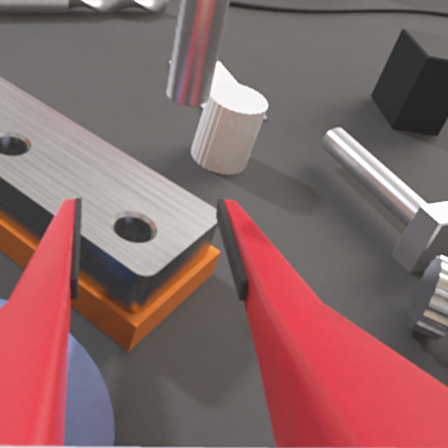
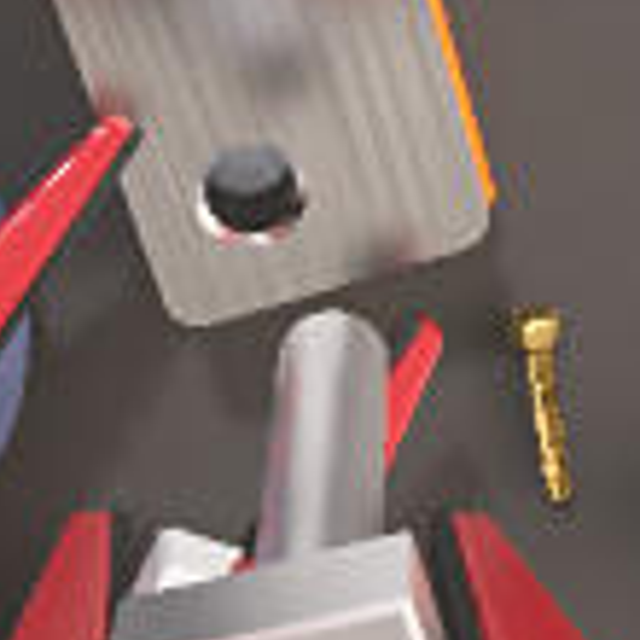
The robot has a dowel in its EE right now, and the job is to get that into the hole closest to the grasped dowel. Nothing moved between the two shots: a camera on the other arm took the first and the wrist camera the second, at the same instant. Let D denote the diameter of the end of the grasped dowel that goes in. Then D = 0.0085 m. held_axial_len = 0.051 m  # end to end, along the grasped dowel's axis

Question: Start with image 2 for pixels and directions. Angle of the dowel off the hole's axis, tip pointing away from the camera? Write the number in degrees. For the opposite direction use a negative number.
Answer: 1
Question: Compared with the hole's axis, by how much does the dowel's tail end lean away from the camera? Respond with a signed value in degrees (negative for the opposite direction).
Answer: -1
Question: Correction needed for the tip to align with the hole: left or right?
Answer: Left
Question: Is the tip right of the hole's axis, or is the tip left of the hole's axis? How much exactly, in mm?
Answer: Right, 4.8 mm
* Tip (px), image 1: (187, 96)
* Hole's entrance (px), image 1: (133, 226)
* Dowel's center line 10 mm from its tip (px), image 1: (195, 50)
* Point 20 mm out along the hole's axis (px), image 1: (154, 152)
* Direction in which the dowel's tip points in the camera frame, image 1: [-0.07, 0.79, 0.61]
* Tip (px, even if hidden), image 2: (333, 357)
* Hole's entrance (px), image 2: (250, 194)
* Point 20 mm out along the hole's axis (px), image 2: (263, 289)
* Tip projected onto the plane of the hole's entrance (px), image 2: (302, 194)
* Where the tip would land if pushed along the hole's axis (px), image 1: (151, 221)
